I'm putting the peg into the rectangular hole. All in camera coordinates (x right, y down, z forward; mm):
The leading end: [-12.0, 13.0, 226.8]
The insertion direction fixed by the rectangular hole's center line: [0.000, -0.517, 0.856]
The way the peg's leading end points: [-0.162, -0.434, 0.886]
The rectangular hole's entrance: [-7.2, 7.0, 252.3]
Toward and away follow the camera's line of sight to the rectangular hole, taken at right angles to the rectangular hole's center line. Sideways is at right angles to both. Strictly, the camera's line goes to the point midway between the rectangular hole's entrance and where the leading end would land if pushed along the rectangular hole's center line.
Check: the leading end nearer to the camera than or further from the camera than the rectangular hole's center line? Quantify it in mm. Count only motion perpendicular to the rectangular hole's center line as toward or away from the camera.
nearer, 7.6 mm
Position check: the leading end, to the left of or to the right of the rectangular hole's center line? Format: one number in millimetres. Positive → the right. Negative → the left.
-5.3
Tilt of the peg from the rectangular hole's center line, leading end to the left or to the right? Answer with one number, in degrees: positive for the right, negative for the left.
-9.0
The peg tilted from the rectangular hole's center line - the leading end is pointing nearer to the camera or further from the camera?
further
